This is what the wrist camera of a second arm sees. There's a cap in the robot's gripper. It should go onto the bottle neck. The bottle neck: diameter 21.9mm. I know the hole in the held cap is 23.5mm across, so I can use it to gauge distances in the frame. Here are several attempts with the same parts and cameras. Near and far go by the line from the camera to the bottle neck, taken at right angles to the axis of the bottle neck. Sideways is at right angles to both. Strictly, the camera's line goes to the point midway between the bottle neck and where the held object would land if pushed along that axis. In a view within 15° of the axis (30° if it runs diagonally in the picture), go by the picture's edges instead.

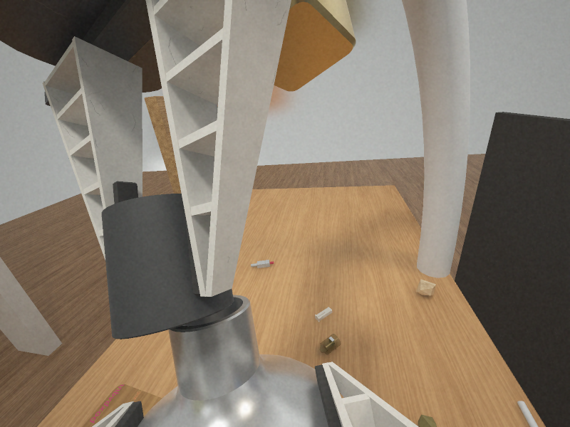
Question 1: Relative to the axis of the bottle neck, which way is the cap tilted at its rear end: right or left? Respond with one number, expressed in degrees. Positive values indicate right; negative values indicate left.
+1

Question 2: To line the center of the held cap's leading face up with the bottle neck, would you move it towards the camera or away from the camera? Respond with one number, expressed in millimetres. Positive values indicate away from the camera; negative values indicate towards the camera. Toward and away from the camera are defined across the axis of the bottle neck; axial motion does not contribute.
+5

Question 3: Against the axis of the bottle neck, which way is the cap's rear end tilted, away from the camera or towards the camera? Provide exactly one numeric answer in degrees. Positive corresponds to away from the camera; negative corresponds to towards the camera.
+10

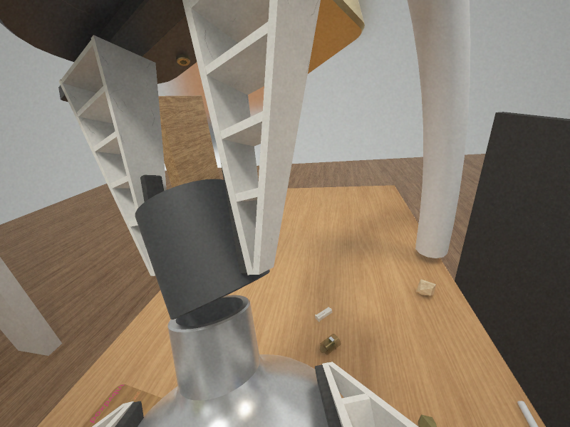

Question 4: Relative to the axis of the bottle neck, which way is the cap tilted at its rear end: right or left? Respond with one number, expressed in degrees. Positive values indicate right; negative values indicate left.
-11

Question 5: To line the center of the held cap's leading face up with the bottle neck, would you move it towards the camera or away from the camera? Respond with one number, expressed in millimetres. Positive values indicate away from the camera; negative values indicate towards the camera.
+4

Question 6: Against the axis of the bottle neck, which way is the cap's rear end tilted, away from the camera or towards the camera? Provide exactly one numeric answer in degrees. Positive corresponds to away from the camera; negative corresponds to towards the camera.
+14

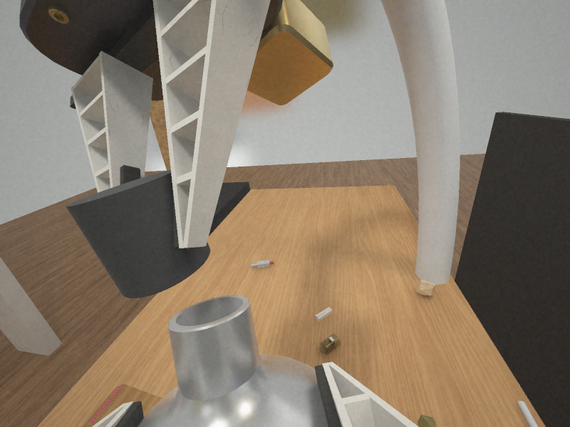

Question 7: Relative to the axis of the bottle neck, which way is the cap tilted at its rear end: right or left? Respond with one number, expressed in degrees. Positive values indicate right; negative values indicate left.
-14

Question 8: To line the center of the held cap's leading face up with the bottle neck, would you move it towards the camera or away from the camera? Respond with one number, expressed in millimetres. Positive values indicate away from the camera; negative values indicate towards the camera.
-13

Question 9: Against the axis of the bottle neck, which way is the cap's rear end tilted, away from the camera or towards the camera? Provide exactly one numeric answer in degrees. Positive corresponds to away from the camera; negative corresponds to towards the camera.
-17

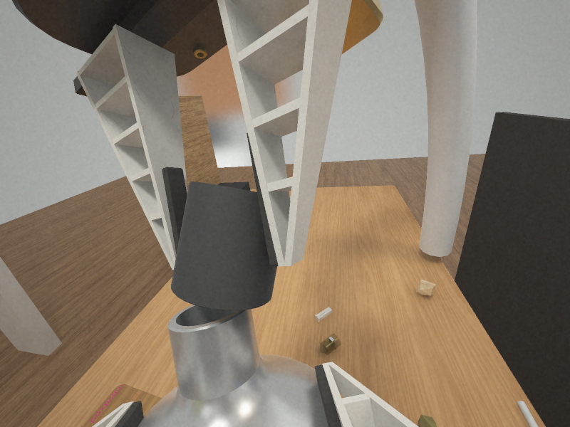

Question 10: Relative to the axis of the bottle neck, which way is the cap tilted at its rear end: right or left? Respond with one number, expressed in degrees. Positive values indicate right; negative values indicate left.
+19

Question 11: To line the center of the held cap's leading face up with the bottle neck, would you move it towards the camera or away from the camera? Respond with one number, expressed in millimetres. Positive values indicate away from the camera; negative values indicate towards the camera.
+2

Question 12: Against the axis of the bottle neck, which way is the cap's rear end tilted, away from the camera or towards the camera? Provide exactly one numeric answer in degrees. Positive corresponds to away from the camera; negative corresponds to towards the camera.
-7

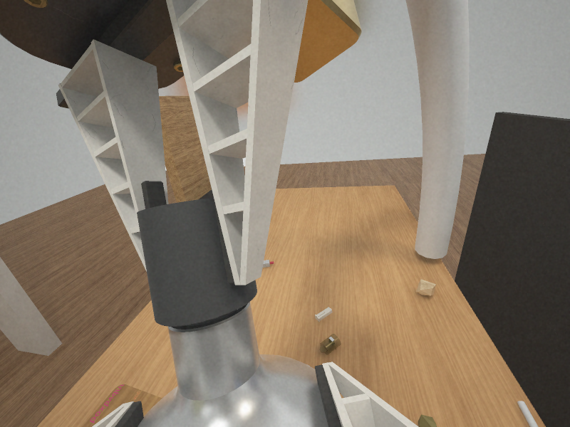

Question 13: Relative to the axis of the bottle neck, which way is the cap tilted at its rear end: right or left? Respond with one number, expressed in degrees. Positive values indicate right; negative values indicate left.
0

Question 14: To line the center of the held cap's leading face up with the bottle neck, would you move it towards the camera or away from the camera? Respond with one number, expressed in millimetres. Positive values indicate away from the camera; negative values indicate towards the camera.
0

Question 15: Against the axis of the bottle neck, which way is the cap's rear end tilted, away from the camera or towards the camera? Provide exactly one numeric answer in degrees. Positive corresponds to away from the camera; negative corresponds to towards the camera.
0

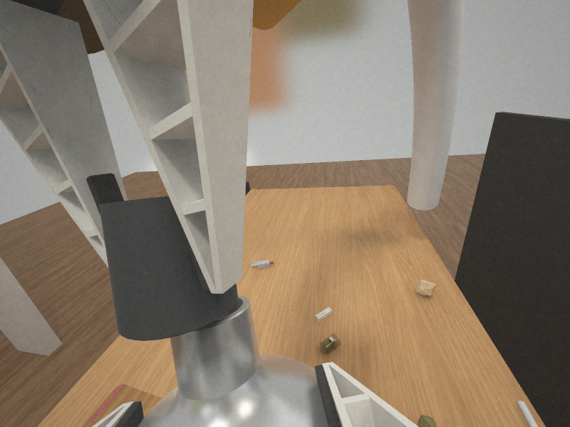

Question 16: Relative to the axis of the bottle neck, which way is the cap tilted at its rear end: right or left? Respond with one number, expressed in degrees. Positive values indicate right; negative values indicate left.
+2

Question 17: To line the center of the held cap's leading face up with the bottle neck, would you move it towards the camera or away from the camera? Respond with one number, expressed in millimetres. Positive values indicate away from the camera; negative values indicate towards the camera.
+5

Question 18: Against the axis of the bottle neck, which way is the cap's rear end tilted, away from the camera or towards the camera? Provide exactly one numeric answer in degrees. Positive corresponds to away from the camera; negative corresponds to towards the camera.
-5

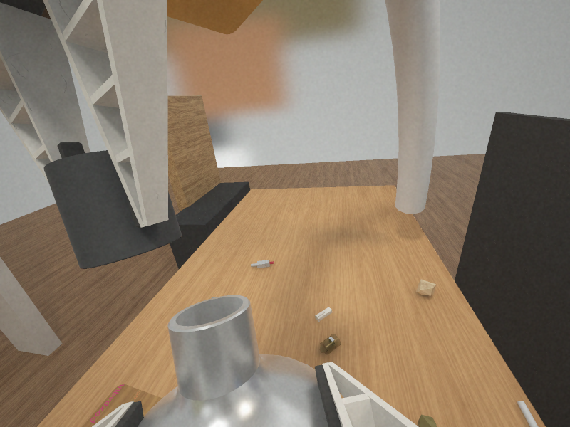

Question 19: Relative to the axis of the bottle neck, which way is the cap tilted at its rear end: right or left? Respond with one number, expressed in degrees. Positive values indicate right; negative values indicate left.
-7

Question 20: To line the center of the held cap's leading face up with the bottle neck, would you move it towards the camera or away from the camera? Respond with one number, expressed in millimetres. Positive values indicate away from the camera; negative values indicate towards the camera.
-15

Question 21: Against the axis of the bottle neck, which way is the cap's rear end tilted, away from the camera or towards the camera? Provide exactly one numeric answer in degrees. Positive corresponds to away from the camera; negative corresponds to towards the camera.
-4

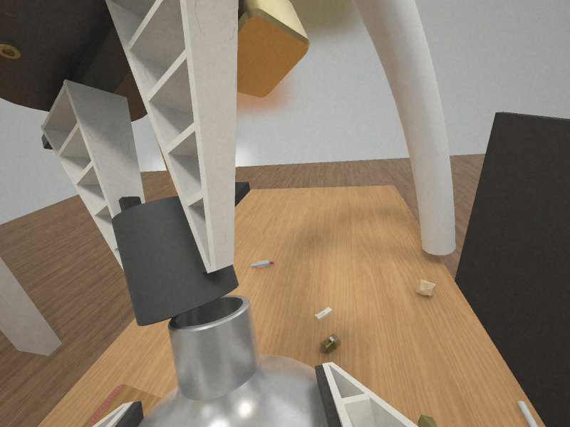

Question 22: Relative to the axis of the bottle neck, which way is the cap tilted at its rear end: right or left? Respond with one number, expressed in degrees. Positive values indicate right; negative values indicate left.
-6

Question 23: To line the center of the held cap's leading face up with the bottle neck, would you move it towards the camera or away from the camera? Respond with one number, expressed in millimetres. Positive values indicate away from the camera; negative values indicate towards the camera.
-2

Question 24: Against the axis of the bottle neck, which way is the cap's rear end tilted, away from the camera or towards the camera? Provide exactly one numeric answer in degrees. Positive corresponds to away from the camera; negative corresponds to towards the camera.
+9
